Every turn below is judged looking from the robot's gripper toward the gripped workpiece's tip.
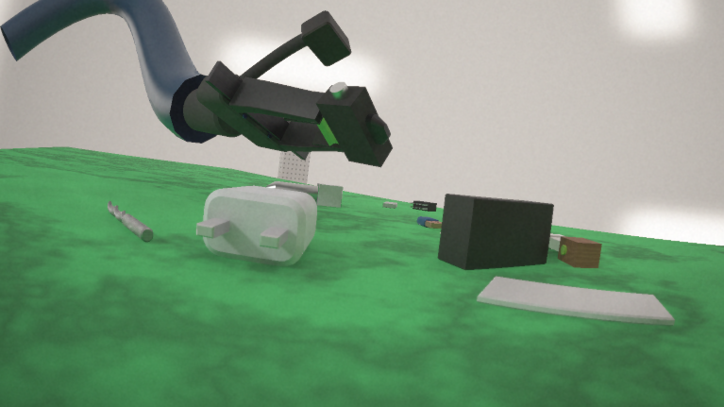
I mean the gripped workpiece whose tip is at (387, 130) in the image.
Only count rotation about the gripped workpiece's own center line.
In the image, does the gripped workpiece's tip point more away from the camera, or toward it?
toward
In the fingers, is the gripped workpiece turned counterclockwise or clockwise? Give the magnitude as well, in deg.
15° counterclockwise
